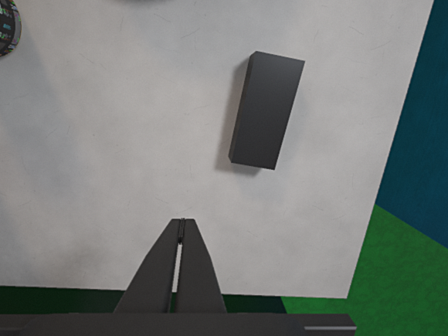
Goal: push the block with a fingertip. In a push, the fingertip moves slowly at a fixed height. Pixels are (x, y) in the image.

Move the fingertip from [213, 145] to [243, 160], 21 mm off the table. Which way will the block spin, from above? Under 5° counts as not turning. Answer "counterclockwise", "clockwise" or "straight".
counterclockwise

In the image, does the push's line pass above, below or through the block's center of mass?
Below it
